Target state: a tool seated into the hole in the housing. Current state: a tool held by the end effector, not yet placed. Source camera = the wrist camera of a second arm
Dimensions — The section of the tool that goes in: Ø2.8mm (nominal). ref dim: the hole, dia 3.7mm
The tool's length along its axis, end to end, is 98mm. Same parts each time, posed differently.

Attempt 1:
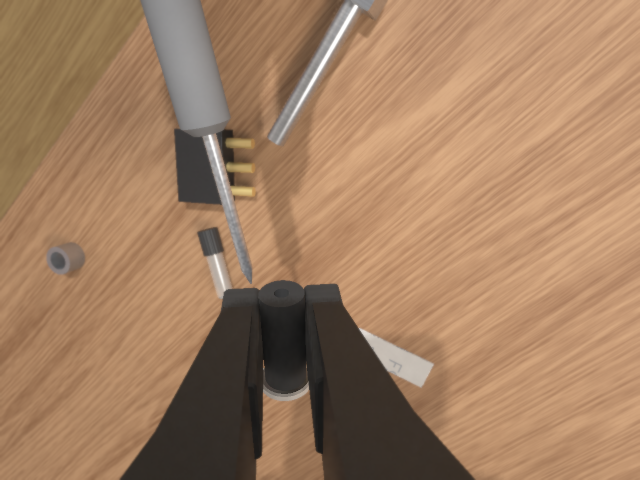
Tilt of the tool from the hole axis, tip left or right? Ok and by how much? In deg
right, 9°
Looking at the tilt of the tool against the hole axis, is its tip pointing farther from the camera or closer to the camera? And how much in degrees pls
closer, 5°
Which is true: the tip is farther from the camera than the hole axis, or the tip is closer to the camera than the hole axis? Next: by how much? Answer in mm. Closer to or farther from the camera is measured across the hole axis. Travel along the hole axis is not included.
farther, 2.7 mm
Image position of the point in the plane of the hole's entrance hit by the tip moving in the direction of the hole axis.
(251, 288)

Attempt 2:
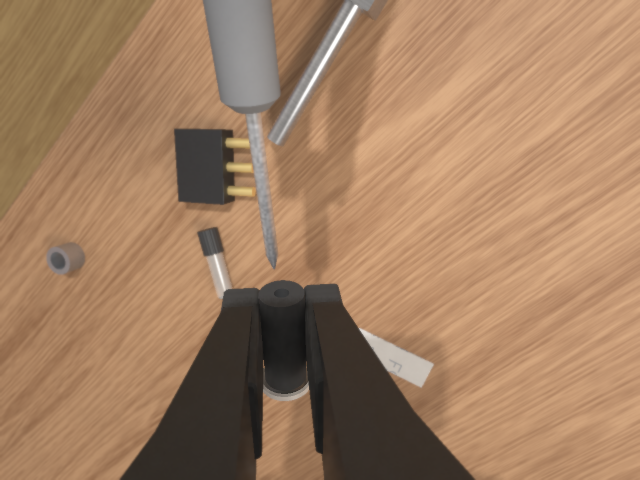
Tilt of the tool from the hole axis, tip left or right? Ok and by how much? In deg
right, 3°
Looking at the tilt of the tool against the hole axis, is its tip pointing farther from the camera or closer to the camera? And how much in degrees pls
farther, 6°
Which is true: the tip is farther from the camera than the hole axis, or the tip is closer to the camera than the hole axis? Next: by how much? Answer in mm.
closer, 2.9 mm
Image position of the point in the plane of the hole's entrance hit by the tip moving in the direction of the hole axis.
(276, 300)

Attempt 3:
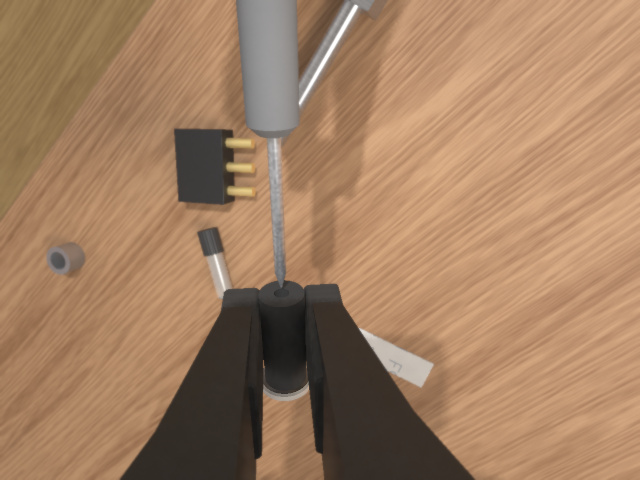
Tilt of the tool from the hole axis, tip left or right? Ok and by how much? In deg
0°
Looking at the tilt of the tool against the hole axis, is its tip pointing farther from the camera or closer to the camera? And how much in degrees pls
0°
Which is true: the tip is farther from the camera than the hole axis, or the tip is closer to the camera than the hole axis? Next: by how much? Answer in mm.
0.0 mm
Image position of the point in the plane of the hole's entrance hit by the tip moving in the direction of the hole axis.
(281, 293)

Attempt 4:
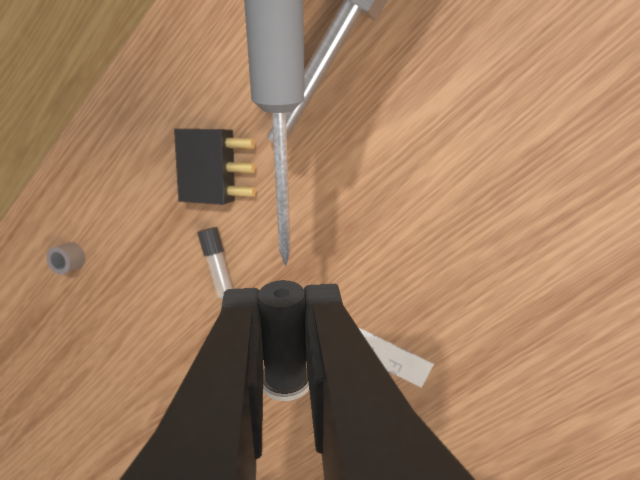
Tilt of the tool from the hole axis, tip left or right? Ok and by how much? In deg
0°
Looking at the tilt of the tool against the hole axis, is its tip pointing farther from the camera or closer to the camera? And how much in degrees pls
0°
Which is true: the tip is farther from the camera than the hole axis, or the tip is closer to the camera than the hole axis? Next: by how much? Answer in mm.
farther, 2.9 mm
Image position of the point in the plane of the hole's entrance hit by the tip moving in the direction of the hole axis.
(286, 285)

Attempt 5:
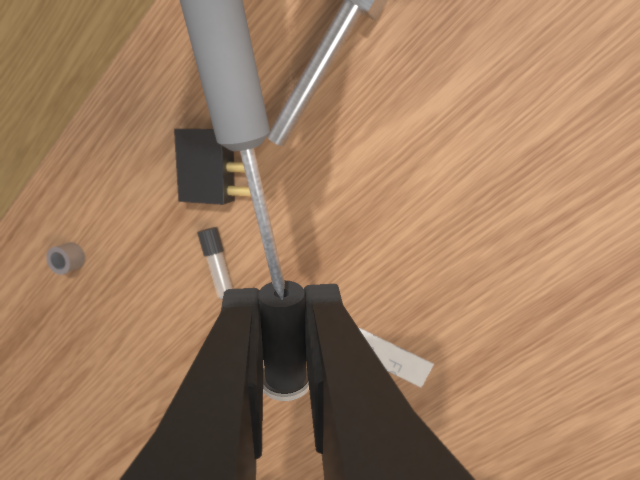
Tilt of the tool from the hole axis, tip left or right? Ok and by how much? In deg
right, 9°
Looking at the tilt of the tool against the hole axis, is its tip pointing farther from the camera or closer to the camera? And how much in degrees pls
closer, 3°
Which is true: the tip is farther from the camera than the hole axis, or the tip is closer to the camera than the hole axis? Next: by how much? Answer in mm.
closer, 2.8 mm
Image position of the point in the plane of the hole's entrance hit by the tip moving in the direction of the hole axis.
(282, 300)

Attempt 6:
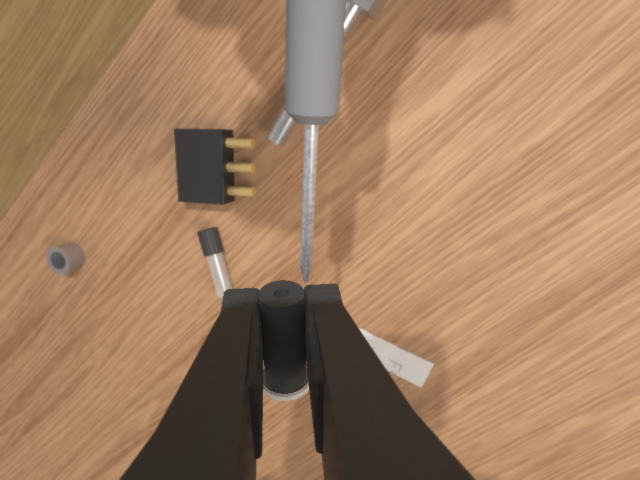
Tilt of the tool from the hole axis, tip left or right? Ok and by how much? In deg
left, 3°
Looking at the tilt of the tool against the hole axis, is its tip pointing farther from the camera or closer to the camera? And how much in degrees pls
closer, 3°
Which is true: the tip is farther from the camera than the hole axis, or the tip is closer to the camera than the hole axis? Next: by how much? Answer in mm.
closer, 2.4 mm
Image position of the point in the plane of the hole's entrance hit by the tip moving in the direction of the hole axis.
(305, 297)

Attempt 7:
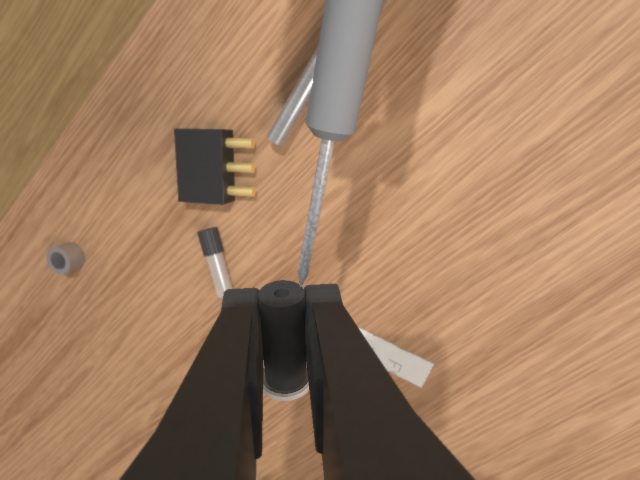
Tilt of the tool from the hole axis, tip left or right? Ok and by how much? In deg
left, 11°
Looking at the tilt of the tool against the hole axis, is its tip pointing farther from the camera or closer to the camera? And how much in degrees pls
closer, 4°
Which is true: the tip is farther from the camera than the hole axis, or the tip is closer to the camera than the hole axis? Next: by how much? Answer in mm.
farther, 2.1 mm
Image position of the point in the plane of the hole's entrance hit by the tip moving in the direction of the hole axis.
(300, 287)

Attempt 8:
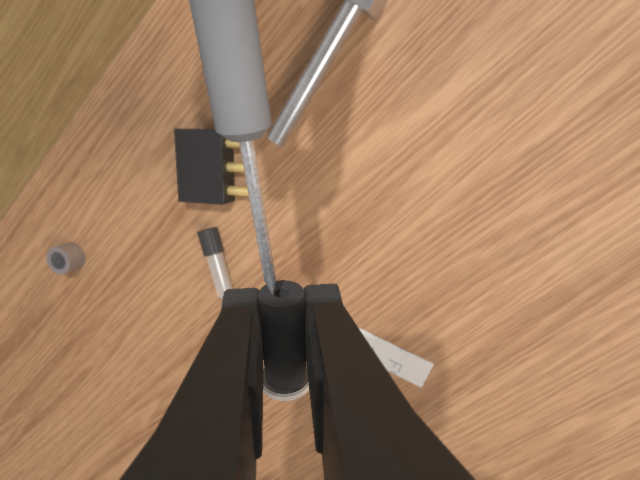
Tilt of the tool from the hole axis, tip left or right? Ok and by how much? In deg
right, 5°
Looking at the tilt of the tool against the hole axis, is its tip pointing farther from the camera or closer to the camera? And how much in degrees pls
0°
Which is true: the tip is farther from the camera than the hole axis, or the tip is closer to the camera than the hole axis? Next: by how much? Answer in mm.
closer, 3.6 mm
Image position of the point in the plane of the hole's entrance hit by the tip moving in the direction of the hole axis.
(273, 302)
